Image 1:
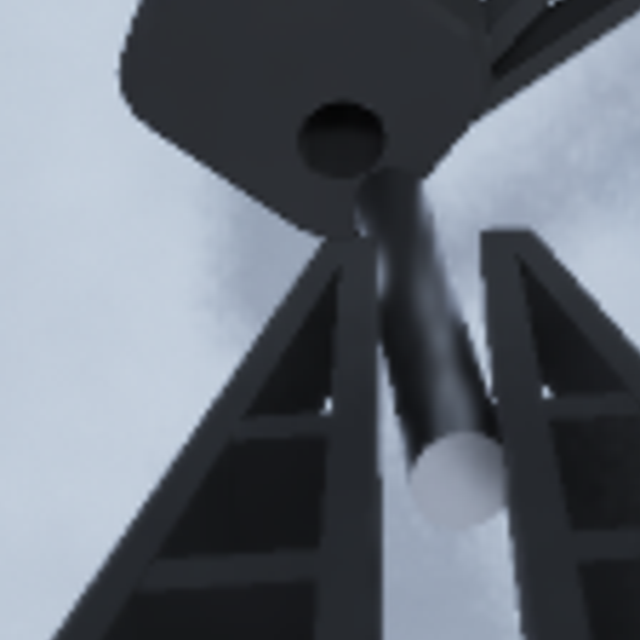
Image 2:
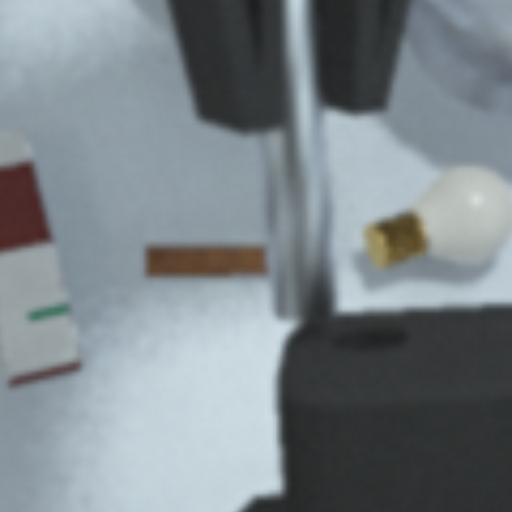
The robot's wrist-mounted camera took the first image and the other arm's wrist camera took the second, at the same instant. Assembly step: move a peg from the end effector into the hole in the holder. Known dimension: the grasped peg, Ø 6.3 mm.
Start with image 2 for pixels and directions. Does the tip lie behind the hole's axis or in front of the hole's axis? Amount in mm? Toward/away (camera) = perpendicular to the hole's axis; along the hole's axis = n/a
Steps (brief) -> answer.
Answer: Image 2: tip at [305, 307], hole at [369, 336]
Image 1: tip at [390, 203], hole at [342, 142]
Let g be the gap along the axis, d the offset away from image 2's camera, and s the offset to the right in image 2
s ≈ -5.7 mm
In image 2 it looks 3.0 mm out along the axis: 0.95 g + 0.31 d + 0.01 s = 3.0
In image 1 it looks 4.9 mm out along the axis: 0.45 g + 0.75 d - 0.48 s = 4.9
Solving: g = 2.8 mm, d = 1.2 mm
Answer: Behind, 1.2 mm
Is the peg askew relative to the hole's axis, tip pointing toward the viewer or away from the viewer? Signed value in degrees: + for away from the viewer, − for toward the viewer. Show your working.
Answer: If it were straight, the peg would be seen about 73° from end-on
It's seen about 65° from end-on
Its tail end leans 73 - 65 = 8° toward the viewer, so its tip points away from the viewer
Answer: 8
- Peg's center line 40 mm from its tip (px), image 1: [456, 460]
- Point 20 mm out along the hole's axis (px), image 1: [337, 268]
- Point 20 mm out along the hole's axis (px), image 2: [357, 123]
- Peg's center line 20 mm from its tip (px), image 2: [288, 100]
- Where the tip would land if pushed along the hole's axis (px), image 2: [307, 337]
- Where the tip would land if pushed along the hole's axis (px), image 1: [390, 186]
